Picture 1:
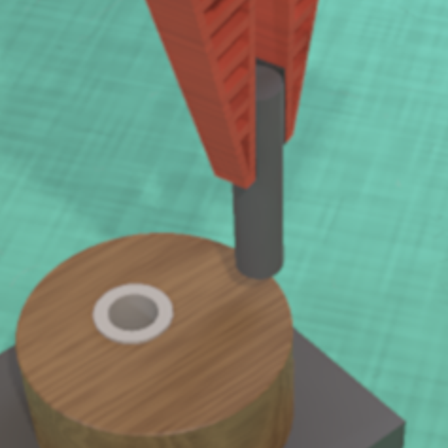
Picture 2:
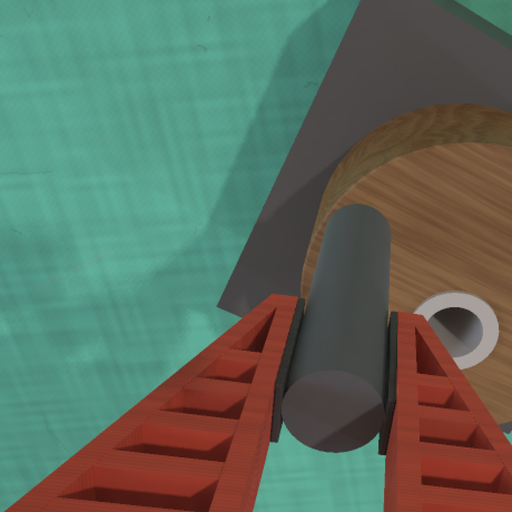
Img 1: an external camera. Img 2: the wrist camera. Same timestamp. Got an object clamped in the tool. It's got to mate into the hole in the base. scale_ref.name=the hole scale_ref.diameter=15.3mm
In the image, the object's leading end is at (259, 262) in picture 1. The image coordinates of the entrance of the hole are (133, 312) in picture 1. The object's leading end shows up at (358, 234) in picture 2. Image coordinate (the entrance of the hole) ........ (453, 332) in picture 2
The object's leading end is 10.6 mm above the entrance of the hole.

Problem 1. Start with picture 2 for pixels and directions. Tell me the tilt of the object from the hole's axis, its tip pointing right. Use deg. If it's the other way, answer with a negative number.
0

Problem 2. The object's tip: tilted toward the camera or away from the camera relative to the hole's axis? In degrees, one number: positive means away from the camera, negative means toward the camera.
1

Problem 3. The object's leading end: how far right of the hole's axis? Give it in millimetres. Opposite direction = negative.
-22.2

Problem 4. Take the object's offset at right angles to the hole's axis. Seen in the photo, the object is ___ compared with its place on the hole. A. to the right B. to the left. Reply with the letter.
B

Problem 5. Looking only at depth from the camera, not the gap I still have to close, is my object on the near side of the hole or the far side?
It's on the near side.

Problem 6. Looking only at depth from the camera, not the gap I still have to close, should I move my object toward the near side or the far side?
Toward the far side.
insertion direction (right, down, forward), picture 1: [-0.02, 0.58, 0.81]
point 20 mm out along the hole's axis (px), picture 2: (458, 377)
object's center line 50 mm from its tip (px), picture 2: (341, 358)
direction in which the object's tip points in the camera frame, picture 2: [-0.03, -0.50, 0.87]
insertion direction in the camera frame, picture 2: [-0.03, -0.51, 0.86]
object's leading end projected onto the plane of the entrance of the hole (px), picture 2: (360, 216)
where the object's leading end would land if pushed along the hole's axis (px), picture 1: (260, 287)
